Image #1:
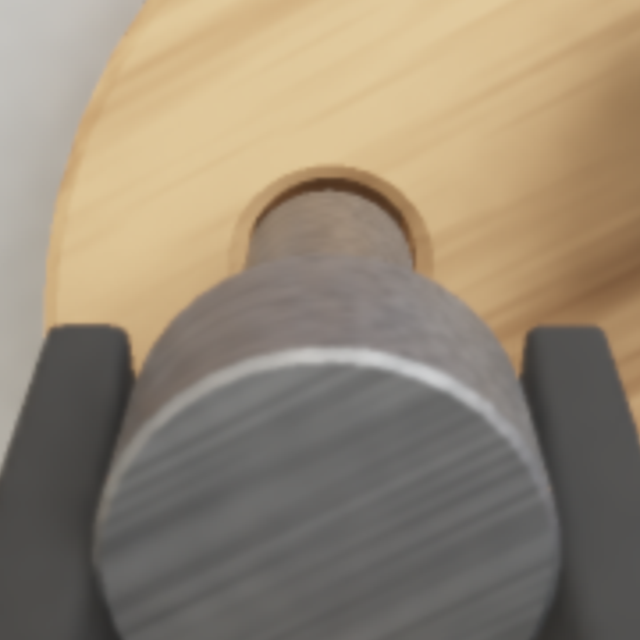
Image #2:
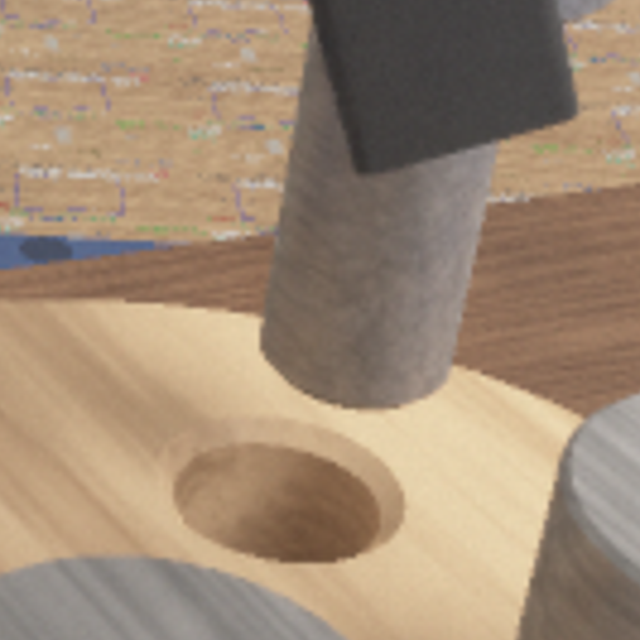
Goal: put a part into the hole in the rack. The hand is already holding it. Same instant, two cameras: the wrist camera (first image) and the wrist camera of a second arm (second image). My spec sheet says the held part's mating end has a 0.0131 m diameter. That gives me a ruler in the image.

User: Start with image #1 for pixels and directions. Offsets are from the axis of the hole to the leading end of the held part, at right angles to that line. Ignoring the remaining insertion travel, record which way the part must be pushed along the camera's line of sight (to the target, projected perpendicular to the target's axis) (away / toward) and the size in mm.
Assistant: Away, 3.5 mm
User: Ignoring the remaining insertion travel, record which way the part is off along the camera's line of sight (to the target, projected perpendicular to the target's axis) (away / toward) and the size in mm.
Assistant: Toward, 3.5 mm
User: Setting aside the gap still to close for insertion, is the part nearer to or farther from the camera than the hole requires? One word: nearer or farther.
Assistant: nearer
